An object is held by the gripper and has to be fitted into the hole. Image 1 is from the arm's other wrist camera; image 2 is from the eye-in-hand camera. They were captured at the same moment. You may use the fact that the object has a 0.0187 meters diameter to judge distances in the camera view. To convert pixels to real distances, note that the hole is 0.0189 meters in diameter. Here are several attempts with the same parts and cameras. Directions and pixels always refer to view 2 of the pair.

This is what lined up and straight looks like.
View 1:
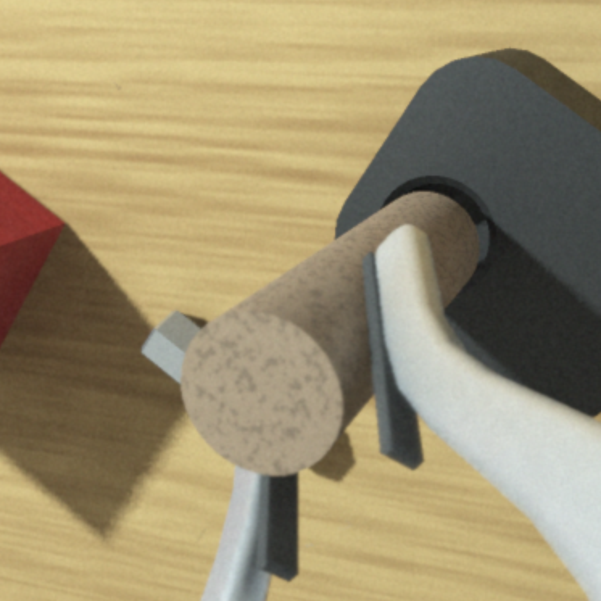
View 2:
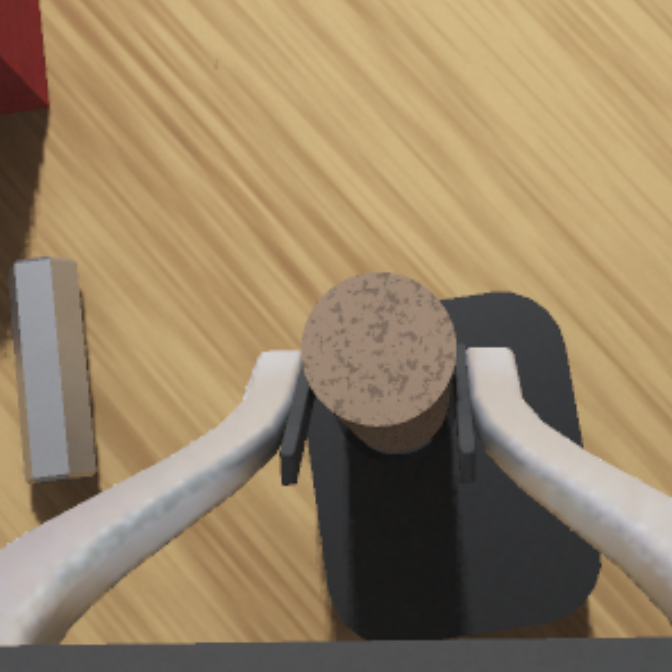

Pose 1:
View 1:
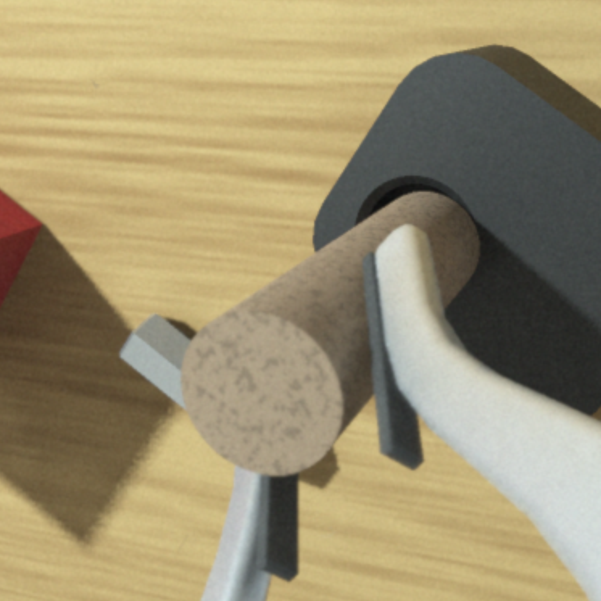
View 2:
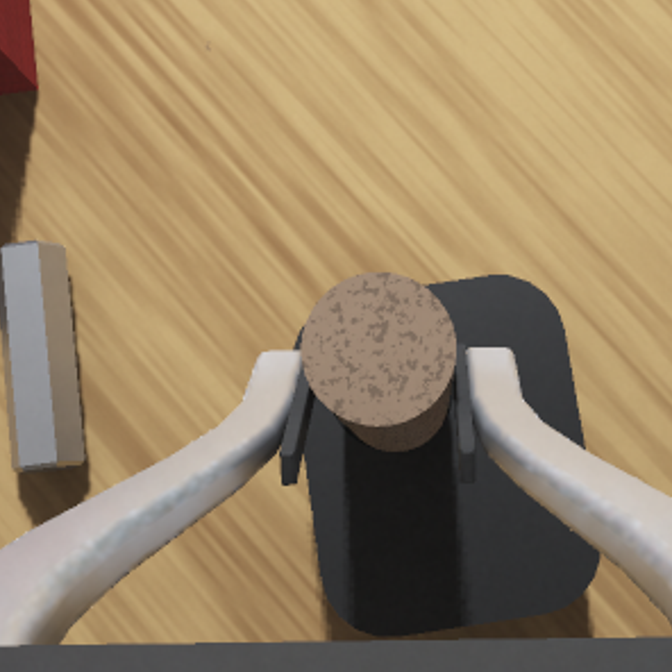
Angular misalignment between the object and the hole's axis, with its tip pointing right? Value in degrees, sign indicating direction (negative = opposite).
0

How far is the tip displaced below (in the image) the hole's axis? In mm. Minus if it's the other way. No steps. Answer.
2.1
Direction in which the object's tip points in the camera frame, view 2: [0.02, 0.15, 0.99]

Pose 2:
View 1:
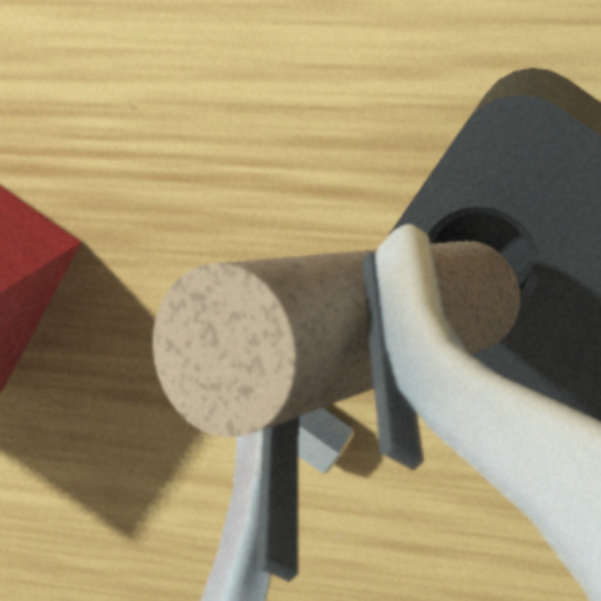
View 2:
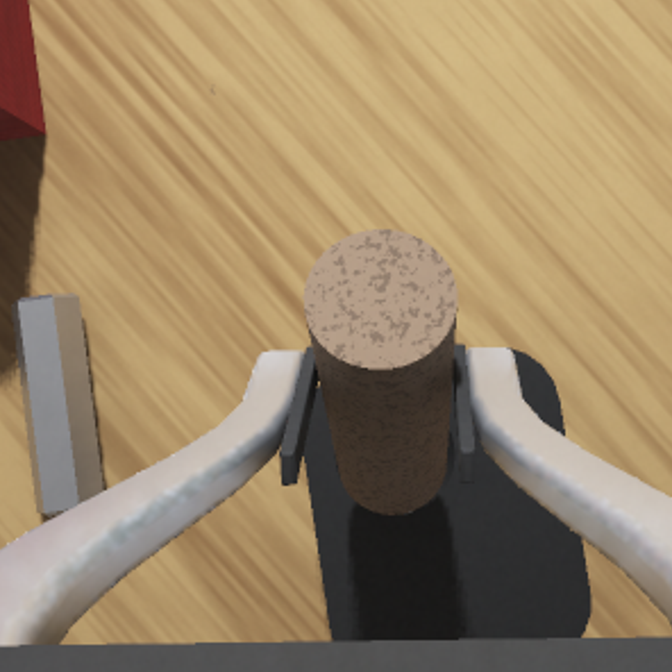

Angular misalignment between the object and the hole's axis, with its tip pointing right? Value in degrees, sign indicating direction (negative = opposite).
0

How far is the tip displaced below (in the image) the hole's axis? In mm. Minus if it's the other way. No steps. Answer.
0.0
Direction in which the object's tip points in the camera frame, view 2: [0.01, 0.40, 0.92]
